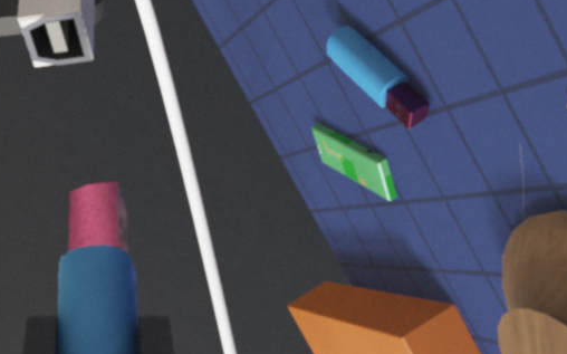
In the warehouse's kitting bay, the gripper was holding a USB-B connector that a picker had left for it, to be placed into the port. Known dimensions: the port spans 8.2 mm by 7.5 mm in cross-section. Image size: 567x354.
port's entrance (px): (56,40)
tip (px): (98,199)
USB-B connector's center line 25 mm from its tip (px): (98,349)
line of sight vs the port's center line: 43.4 deg
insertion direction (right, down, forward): [0.00, -0.85, 0.53]
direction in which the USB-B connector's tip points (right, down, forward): [-0.01, -0.85, 0.53]
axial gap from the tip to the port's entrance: 27.5 mm
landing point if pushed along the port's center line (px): (99,64)
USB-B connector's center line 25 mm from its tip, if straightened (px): (96,349)

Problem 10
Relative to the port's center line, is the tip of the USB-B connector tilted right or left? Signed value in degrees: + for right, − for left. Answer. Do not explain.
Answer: -0.5

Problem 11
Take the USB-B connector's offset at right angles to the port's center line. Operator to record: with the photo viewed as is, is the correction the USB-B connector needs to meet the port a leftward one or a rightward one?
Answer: Leftward

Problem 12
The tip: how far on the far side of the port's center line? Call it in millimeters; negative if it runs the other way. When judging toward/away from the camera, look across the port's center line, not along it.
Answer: 4.9

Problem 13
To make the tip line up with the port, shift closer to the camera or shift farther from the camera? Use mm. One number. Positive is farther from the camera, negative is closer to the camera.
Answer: -4.9

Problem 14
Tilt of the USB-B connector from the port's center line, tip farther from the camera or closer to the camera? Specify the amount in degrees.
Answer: farther, 0.1 deg

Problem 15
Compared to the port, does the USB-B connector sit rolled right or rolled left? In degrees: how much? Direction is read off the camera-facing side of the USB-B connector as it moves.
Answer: left, 0.2 deg

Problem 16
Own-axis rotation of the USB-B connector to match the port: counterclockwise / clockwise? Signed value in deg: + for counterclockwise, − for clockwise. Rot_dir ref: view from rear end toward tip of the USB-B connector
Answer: -0.2
